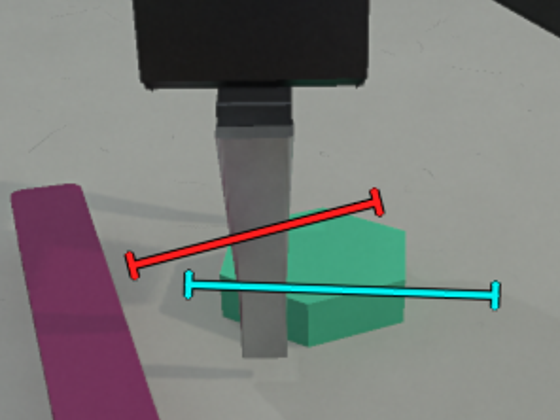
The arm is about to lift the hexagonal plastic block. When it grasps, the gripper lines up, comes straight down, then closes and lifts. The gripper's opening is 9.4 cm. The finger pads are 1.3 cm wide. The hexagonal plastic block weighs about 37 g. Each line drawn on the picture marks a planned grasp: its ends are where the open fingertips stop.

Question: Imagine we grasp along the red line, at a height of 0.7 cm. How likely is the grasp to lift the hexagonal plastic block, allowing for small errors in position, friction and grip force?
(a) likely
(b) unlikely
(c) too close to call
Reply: b
